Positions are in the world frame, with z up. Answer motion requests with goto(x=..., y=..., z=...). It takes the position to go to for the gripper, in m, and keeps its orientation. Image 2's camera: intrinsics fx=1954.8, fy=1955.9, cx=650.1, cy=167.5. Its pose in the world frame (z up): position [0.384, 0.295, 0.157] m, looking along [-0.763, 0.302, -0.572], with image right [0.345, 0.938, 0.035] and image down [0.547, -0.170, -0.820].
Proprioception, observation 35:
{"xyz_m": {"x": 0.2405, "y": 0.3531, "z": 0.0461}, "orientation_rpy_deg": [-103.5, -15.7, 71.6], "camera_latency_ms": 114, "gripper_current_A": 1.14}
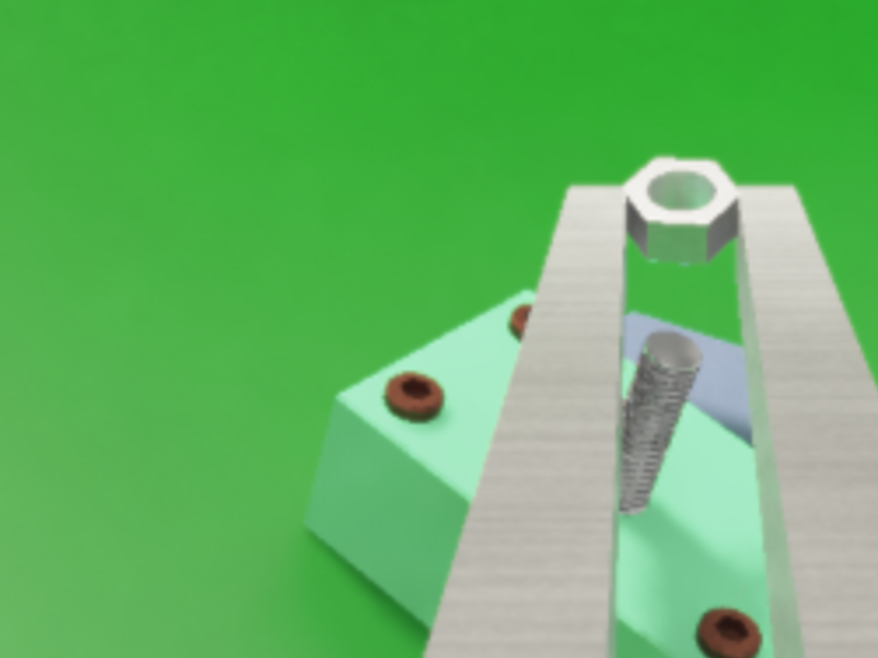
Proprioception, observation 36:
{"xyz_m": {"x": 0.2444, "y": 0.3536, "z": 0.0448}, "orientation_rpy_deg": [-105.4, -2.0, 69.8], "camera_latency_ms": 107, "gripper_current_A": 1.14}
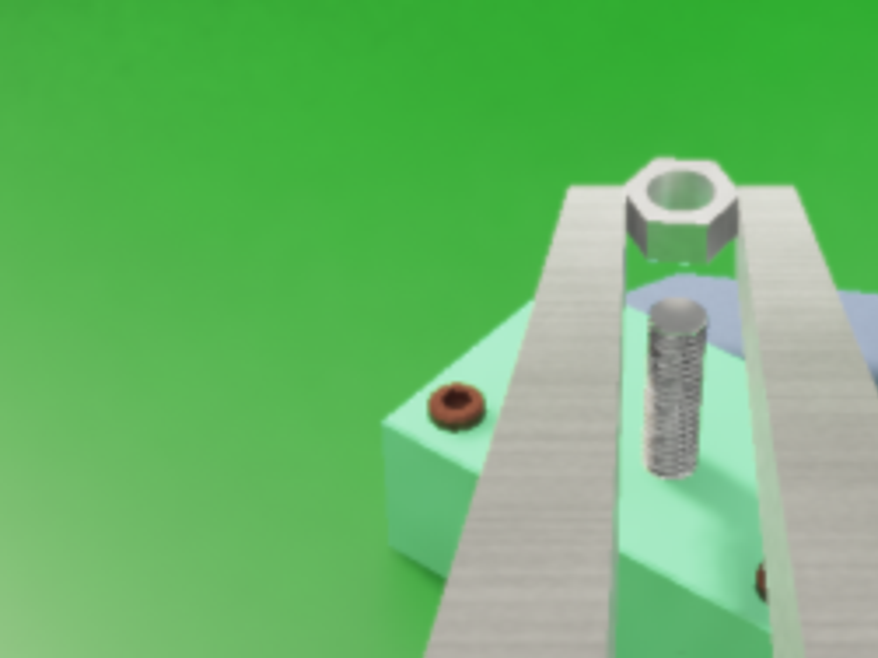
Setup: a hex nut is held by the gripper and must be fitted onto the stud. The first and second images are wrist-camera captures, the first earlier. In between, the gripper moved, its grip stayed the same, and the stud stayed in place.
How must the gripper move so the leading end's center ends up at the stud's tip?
goto(x=0.2476, y=0.3524, z=0.0376)

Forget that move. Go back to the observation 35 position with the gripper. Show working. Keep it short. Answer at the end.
Now at {"x": 0.2444, "y": 0.3536, "z": 0.0448}
Move by {"x": -0.0039, "y": -0.0005, "z": 0.0013}
x: 0.2444 - 0.0039 = 0.2405
y: 0.3536 - 0.0005 = 0.3531
z: 0.0448 + 0.0013 = 0.0461
Final answer: goto(x=0.2405, y=0.3531, z=0.0461)

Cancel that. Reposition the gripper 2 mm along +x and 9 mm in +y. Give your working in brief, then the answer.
Now at {"x": 0.2444, "y": 0.3536, "z": 0.0448}
Move by {"x": 0.0020, "y": 0.0090, "z": 0.0000}
x: 0.2444 + 0.0020 = 0.2464
y: 0.3536 + 0.0090 = 0.3626
z: 0.0448 + 0.0000 = 0.0448
Final answer: goto(x=0.2464, y=0.3626, z=0.0448)

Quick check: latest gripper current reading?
1.14 A
